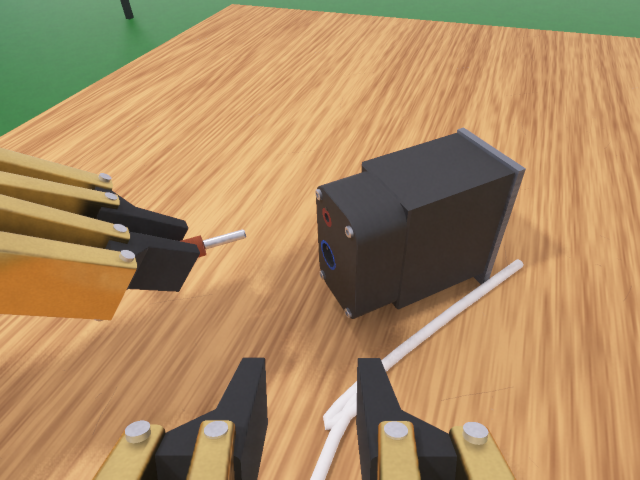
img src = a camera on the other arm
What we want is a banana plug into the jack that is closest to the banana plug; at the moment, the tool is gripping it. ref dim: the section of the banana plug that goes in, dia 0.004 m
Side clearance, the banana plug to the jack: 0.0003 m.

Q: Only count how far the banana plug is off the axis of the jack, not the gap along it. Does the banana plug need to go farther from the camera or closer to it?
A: Farther from the camera, by 4.2 mm.
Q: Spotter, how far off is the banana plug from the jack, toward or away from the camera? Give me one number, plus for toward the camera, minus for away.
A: +4.2 mm
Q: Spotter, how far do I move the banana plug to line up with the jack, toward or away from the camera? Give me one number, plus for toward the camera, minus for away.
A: -4.2 mm
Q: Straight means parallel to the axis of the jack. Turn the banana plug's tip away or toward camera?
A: away
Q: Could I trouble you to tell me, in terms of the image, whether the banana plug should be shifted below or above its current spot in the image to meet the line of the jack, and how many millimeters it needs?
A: Below, 4.8 mm
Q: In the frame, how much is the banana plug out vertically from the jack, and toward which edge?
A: 4.8 mm, toward the top edge
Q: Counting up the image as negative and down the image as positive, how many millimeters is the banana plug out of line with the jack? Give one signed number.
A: -4.8 mm
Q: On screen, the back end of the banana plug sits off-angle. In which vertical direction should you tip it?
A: Down
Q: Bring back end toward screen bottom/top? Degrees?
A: Toward screen bottom, 3°
